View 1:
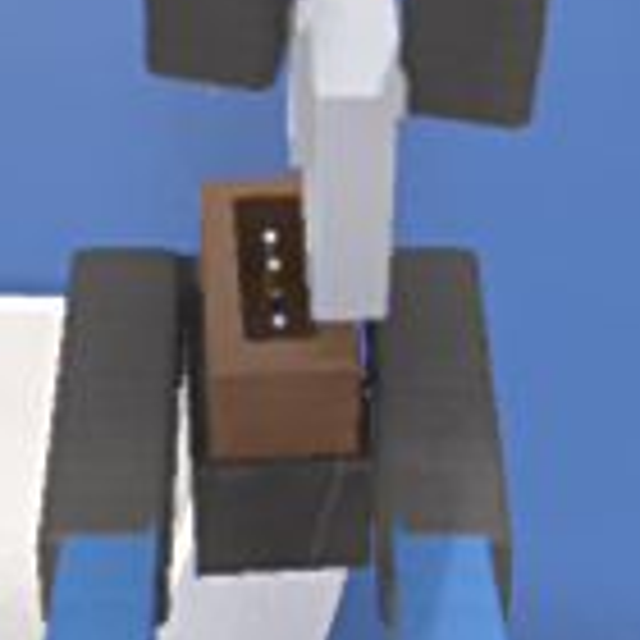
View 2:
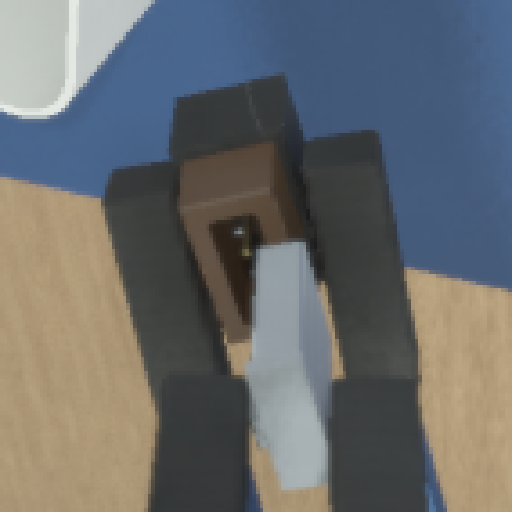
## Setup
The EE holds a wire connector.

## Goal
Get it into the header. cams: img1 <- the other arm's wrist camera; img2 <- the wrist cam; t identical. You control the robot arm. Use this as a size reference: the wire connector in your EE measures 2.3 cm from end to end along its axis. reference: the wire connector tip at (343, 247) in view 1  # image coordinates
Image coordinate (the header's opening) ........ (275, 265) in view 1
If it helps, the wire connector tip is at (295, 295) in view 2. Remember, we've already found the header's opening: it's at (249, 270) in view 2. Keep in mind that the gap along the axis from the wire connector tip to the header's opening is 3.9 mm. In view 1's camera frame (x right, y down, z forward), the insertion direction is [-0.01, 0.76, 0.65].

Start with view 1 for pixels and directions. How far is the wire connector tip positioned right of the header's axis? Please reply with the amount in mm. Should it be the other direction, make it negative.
5
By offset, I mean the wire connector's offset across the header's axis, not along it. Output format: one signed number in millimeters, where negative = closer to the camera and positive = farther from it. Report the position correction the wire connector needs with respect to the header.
2
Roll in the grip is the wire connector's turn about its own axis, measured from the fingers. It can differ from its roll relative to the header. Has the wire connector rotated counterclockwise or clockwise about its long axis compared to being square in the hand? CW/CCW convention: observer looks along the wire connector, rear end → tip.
counterclockwise
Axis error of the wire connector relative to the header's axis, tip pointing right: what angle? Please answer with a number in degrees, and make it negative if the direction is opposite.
0
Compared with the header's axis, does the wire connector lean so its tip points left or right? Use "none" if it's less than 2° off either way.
none
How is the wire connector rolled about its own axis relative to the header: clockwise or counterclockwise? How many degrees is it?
clockwise, 2°
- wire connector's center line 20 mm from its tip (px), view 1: (350, 49)
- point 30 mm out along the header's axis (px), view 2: (240, 443)
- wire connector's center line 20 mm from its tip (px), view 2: (292, 408)
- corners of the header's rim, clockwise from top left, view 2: (206, 223), (256, 212), (291, 315), (243, 325)
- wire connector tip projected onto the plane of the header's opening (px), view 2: (295, 275)
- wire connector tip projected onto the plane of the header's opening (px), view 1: (341, 281)
